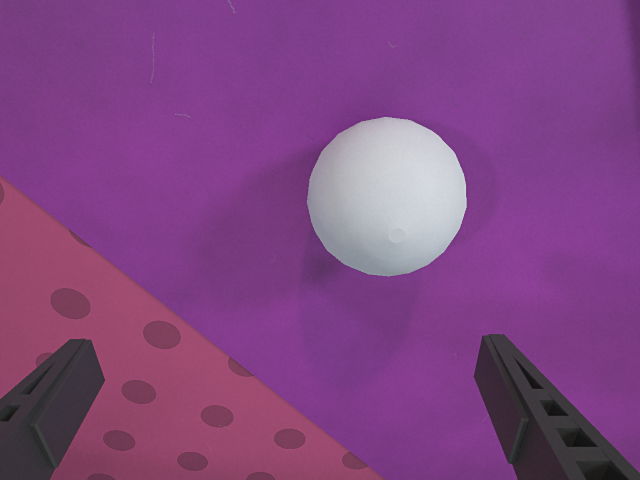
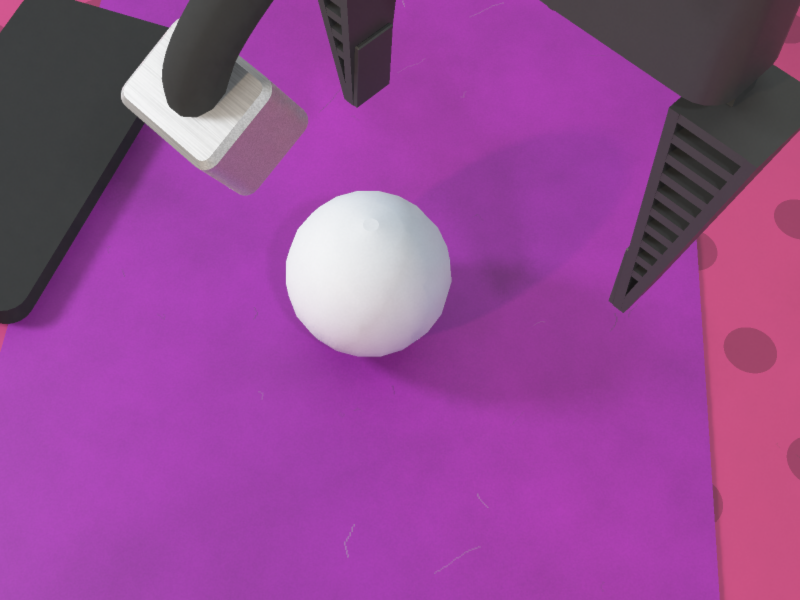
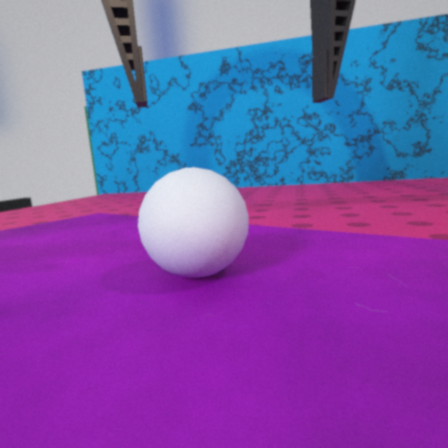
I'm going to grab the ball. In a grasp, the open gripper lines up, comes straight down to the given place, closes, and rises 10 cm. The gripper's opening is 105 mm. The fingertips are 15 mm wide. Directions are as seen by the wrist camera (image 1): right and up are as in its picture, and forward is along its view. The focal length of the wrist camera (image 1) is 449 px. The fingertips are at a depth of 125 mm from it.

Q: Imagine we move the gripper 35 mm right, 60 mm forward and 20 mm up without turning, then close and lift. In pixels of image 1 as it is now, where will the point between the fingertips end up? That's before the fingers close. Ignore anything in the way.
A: (383, 270)

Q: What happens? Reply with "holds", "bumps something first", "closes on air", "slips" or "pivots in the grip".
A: slips

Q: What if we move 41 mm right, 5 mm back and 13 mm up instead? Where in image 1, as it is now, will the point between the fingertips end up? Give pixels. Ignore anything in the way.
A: (439, 315)

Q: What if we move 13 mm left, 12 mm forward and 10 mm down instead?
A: (248, 380)

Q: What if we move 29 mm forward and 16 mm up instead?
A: (293, 289)

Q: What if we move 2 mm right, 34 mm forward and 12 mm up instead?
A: (299, 299)

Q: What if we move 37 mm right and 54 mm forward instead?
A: (390, 322)

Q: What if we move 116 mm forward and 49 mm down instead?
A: (303, 391)

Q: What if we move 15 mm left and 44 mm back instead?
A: (189, 422)
